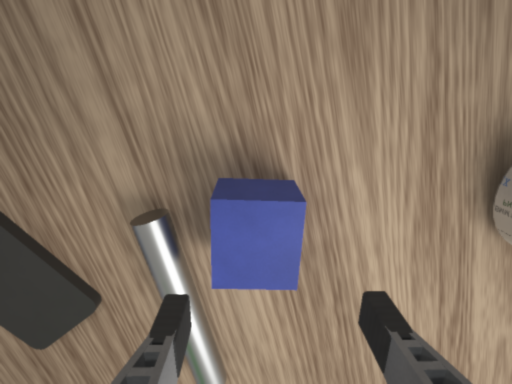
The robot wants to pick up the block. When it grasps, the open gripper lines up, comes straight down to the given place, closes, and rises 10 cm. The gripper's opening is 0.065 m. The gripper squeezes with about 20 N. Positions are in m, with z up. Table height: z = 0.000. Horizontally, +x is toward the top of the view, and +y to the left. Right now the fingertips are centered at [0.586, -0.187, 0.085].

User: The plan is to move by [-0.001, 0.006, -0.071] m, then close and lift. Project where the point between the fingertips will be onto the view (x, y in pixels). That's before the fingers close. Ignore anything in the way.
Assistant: [256, 228]

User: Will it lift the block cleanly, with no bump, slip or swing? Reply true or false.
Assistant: true

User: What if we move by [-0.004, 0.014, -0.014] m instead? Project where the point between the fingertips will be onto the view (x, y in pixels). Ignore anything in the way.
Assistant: [241, 294]

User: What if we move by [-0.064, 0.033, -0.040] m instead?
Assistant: [211, 348]

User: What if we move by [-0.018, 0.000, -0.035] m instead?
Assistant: [268, 288]
